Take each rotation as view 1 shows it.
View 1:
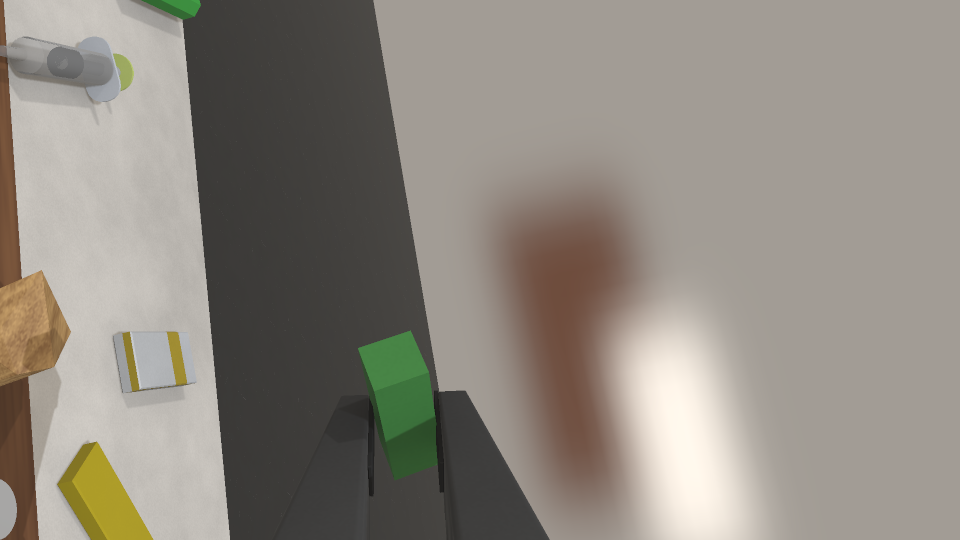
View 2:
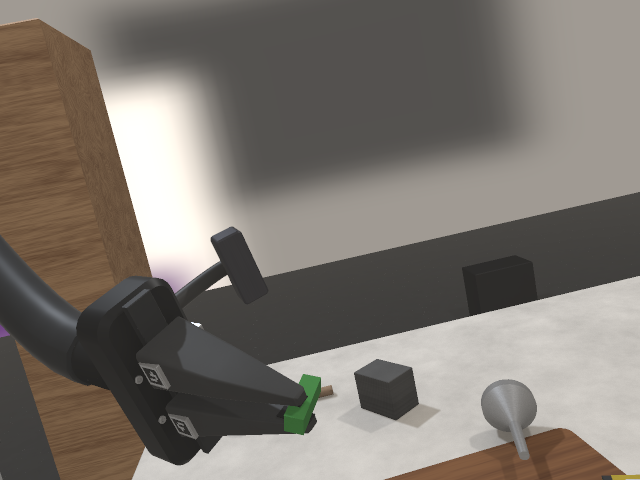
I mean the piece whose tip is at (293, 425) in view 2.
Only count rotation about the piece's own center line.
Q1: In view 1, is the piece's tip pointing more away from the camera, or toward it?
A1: Away
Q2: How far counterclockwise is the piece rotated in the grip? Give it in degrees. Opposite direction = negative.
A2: 17
